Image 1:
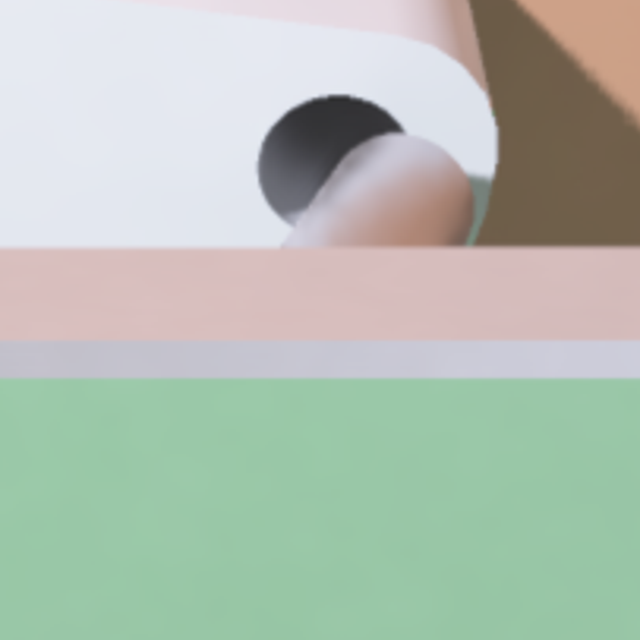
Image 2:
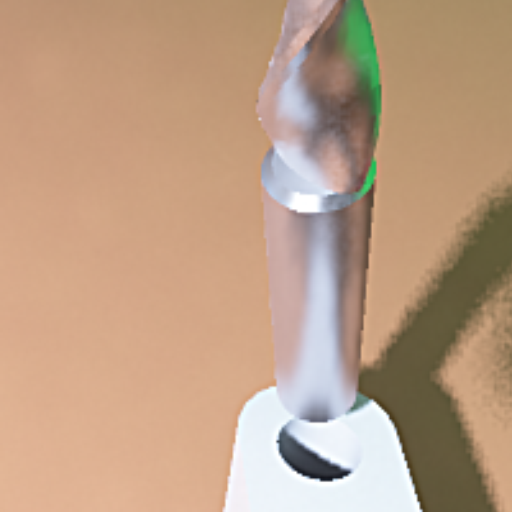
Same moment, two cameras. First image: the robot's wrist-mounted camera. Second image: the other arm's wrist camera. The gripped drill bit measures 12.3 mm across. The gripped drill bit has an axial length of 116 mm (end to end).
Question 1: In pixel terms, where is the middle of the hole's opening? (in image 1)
[335, 167]
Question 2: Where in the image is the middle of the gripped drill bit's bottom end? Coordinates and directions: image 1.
[401, 204]
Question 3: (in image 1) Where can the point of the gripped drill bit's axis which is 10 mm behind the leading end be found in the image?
[386, 231]
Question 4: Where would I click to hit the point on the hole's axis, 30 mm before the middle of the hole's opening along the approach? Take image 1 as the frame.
[354, 333]
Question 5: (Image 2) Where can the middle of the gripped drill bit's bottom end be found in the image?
[316, 390]
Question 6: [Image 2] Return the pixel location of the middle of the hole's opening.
[319, 446]
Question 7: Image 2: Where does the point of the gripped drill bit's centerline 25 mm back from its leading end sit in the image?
[317, 300]
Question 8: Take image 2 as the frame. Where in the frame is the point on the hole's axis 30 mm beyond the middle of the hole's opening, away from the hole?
[356, 305]
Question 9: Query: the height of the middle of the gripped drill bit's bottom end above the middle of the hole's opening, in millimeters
7.5
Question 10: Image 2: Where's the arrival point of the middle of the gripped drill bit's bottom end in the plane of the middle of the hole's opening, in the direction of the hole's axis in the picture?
[309, 421]
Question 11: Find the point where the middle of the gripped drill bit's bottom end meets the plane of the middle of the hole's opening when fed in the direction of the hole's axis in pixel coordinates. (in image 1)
[396, 166]
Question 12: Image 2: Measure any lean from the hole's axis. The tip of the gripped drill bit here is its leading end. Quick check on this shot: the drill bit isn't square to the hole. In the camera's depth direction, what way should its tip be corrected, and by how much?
Toward the camera, 16°
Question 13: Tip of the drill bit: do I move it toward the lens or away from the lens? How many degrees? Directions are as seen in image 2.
Toward the lens, 16°
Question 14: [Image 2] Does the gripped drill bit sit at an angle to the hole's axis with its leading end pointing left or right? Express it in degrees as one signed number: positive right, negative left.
6
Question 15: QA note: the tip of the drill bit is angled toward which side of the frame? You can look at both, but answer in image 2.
Right
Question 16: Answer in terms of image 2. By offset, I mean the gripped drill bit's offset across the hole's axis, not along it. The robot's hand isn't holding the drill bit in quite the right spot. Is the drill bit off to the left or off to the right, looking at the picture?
It's off to the left.
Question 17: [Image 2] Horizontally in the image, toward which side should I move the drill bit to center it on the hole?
The right.
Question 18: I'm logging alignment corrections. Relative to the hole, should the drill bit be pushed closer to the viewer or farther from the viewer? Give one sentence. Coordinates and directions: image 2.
It should be pushed closer to the viewer.
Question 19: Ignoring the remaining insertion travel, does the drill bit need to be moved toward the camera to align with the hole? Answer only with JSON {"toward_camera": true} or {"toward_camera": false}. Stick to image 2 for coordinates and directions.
{"toward_camera": true}
